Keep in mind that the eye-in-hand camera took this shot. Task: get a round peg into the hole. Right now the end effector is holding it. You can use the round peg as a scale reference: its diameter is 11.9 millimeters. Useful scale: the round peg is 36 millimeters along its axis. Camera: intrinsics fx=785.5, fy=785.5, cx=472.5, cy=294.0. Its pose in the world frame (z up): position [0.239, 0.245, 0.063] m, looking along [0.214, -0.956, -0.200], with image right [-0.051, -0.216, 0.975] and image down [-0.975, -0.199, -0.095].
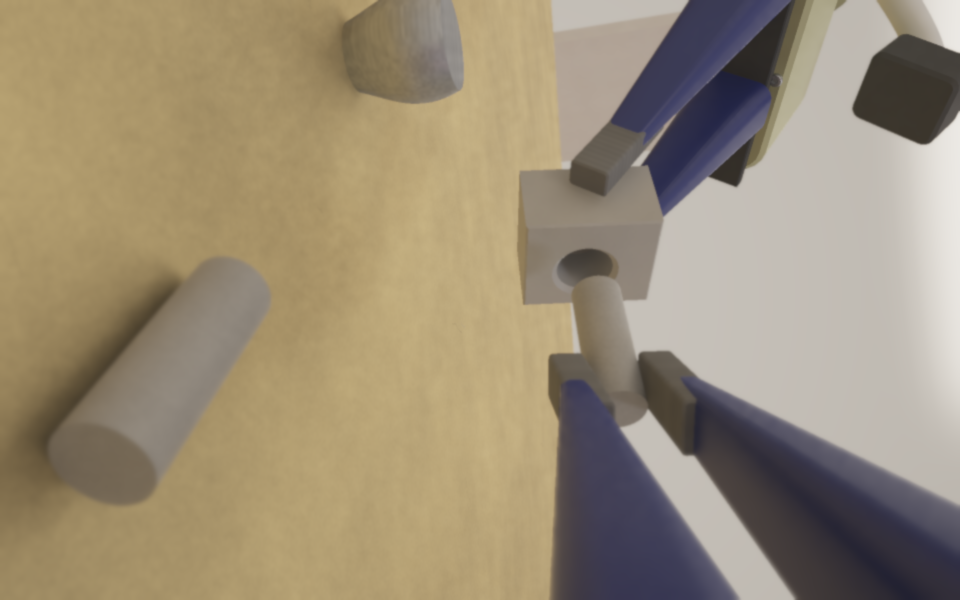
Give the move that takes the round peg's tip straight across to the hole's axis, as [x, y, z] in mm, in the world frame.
[-2.6, -4.2, -1.4]

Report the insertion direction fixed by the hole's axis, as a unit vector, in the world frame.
[0.87, -0.49, -0.10]

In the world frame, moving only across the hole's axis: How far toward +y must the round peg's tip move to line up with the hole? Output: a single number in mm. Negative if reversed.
-4.2

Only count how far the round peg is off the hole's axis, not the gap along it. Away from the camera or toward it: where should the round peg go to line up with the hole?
Away from it

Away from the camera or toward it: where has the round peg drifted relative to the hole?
Toward it

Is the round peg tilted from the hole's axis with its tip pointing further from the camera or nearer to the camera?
further

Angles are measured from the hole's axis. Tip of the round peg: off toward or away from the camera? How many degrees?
Away, 5.5°

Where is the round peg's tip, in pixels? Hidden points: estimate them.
(595, 294)

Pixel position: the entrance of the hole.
(585, 272)

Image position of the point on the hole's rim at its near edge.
(581, 252)

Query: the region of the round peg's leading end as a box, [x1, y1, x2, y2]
[571, 275, 620, 312]

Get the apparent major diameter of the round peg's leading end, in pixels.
50 px

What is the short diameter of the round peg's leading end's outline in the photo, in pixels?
36 px

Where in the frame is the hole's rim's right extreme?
(613, 267)

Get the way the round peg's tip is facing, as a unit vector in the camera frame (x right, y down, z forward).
[-0.02, -0.67, 0.74]

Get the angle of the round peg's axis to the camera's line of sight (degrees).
43.2°

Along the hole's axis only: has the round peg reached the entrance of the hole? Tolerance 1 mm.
no

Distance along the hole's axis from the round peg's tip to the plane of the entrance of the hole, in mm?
12.3 mm

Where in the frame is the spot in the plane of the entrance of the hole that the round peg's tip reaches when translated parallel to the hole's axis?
(588, 258)

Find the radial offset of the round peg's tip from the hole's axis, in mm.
5.1 mm
